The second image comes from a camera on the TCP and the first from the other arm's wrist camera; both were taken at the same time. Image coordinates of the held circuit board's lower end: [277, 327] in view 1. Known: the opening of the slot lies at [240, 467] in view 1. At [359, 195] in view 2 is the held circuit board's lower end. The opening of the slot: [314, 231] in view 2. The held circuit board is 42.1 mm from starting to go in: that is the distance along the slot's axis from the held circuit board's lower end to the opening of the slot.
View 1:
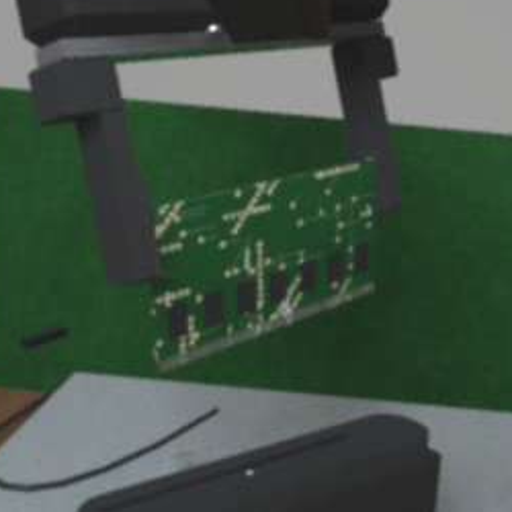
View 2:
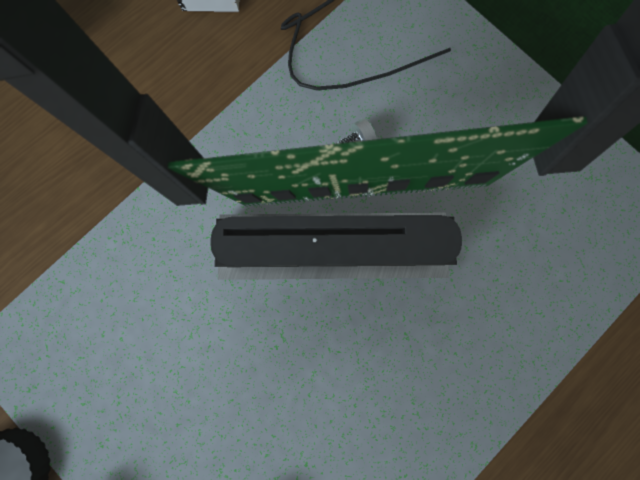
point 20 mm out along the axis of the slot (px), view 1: [245, 408]
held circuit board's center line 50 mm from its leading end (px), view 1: [274, 186]
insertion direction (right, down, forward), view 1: [-0.09, 0.99, 0.10]
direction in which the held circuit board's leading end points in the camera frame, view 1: [0.00, 0.98, 0.22]
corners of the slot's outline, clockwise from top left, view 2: [224, 228], [404, 227], [404, 234], [224, 235]
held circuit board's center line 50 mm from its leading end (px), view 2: [356, 147]
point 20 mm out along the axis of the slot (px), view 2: [313, 225]
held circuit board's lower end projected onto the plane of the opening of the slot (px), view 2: [349, 214]
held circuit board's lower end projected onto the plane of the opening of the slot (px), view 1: [267, 444]

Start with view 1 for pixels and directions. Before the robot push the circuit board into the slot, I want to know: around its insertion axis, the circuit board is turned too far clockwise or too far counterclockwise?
Too far counterclockwise

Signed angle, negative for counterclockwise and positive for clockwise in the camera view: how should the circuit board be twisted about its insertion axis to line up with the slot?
2°

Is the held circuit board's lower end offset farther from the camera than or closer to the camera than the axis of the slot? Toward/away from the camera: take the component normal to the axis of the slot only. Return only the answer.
farther

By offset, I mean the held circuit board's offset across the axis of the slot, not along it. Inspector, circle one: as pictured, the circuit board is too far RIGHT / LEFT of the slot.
Right

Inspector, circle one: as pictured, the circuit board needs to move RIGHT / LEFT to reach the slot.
Left

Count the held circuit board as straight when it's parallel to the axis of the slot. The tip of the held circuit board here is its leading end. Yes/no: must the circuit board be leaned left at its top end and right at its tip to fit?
no

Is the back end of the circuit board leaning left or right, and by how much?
Left, 6°

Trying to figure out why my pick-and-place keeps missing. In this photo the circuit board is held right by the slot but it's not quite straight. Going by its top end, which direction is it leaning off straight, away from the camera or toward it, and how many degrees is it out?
Toward the camera, 6°

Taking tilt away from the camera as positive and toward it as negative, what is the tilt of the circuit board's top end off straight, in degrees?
-6°

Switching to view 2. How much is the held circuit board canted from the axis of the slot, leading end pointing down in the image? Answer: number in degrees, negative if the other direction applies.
-1

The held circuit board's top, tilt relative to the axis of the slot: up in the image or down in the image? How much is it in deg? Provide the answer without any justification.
down, 1 deg
